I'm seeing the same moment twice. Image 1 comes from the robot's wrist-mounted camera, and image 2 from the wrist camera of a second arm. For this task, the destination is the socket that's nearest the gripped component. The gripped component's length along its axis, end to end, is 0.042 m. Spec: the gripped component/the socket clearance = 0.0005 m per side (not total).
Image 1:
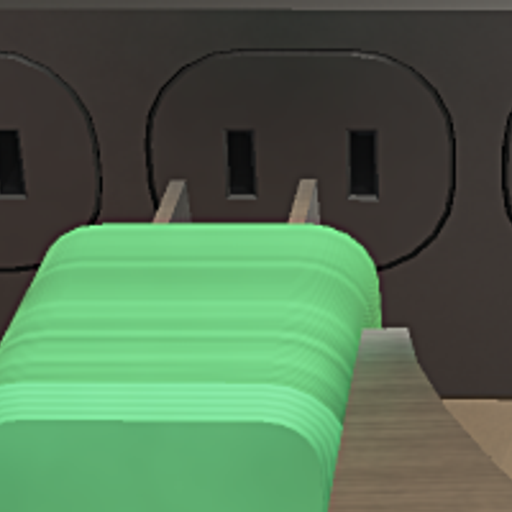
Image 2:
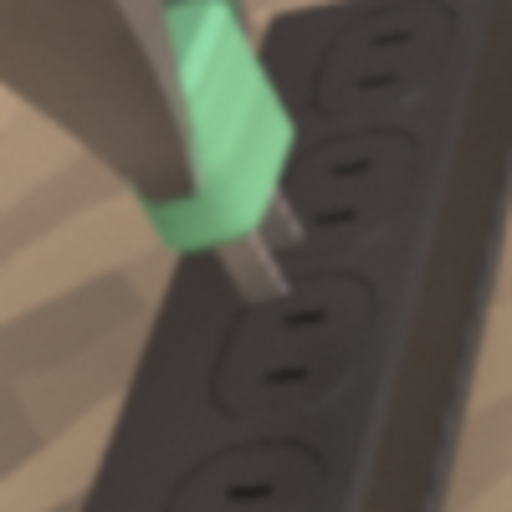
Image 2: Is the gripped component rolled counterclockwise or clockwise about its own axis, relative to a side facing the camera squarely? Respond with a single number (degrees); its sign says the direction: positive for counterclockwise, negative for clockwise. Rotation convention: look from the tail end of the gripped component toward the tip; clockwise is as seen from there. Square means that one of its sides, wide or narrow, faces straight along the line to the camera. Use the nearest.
-29
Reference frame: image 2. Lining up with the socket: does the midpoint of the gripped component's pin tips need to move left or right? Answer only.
Left
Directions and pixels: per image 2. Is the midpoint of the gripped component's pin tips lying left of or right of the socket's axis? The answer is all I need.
Right
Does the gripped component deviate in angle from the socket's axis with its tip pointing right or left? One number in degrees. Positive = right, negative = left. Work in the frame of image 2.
+1
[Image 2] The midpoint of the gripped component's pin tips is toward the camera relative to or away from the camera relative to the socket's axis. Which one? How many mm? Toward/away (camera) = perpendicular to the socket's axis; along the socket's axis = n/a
Away, 3.1 mm
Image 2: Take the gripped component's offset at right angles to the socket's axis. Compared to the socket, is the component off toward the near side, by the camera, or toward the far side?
Toward the far side, 3.1 mm.
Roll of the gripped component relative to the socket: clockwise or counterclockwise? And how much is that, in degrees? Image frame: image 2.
Counterclockwise, 3 deg
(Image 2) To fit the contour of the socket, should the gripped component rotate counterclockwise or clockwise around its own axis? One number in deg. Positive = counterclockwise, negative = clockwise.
-3
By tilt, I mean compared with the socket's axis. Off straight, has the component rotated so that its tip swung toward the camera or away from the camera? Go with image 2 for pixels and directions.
Toward the camera
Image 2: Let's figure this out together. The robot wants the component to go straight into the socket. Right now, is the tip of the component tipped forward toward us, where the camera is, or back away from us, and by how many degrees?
Forward toward us, 5 degrees.
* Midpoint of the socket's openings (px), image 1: [300, 165]
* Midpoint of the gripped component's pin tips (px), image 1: [246, 206]
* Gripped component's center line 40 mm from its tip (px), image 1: [158, 474]
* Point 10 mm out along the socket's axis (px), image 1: [292, 208]
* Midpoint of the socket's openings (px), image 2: [292, 344]
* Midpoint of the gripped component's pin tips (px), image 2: [277, 272]
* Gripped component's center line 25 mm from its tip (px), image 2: [206, 146]
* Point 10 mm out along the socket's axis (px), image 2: [268, 299]
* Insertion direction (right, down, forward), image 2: [0.43, 0.68, 0.59]
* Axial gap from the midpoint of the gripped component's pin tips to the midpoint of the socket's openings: 11.6 mm
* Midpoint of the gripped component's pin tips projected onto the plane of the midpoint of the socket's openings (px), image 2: [304, 324]
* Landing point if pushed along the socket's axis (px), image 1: [259, 155]
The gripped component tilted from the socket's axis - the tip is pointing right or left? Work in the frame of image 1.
Right
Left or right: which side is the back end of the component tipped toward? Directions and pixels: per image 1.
Left
